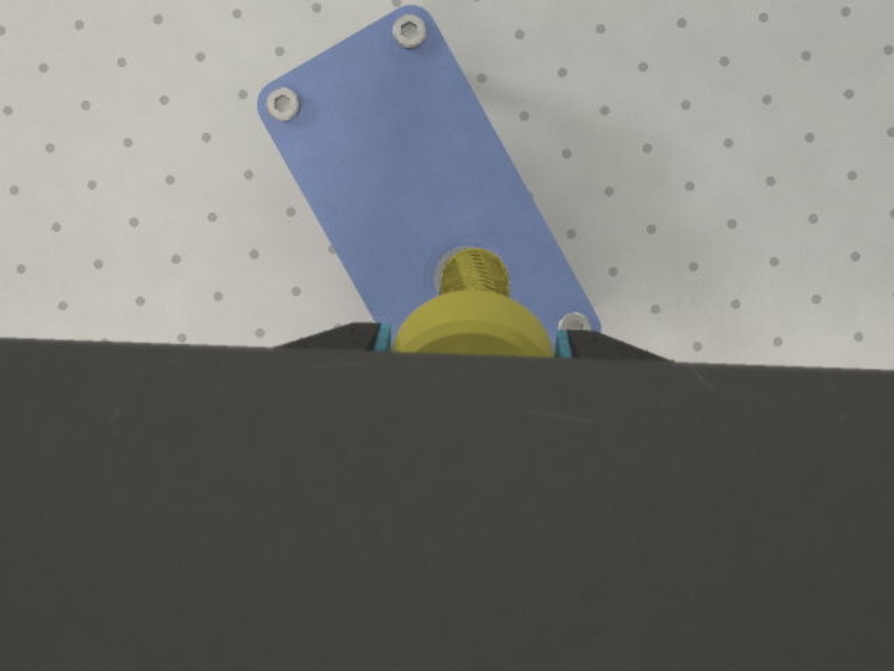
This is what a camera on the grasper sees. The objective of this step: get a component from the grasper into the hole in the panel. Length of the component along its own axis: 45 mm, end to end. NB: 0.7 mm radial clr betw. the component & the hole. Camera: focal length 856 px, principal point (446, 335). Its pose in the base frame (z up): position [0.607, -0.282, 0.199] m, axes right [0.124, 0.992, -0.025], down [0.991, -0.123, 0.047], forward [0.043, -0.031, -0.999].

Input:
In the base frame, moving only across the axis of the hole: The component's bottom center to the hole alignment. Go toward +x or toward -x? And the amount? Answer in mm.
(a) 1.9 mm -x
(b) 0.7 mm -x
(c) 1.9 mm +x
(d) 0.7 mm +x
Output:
b
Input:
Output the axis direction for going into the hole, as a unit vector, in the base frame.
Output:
[0.00, 0.00, -1.00]
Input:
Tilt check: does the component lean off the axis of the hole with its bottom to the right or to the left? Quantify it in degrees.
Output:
right, 1 degree
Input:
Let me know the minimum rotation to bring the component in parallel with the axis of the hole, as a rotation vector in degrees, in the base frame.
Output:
[-4, -22, 0]
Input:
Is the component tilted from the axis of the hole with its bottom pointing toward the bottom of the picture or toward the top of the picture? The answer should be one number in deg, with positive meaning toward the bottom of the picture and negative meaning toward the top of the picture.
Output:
-22
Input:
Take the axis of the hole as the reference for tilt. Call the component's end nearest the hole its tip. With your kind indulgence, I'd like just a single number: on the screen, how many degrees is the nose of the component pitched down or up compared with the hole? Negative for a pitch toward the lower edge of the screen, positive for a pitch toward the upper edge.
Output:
+22°
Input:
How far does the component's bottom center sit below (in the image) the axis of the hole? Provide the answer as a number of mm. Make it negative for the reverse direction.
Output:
0.5
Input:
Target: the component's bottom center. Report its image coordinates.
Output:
(475, 278)
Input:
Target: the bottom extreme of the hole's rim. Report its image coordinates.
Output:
(466, 311)
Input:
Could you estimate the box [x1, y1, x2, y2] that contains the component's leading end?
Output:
[442, 247, 508, 309]
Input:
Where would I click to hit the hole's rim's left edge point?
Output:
(433, 278)
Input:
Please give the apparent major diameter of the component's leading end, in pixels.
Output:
66 px
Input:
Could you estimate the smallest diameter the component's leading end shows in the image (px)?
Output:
61 px
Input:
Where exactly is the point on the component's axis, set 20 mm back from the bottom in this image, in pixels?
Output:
(473, 325)
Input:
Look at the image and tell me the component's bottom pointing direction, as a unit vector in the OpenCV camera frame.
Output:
[0.04, -0.42, 0.91]
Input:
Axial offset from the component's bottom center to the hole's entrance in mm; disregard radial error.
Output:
Hard to tell when looking along the axis: roughly 19 to 38 mm. A side view would help.
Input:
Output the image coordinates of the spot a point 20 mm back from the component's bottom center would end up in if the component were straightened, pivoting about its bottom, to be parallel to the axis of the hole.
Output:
(476, 276)
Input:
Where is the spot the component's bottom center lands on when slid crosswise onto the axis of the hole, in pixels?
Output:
(466, 275)
